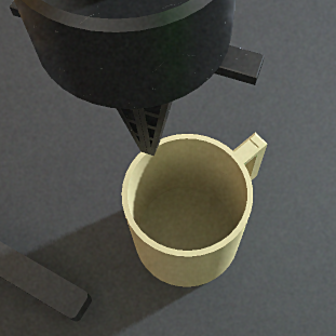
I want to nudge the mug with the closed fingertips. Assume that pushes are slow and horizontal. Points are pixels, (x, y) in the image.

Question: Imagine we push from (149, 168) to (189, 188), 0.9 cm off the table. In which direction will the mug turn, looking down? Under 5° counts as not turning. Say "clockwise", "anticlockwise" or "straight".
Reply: clockwise
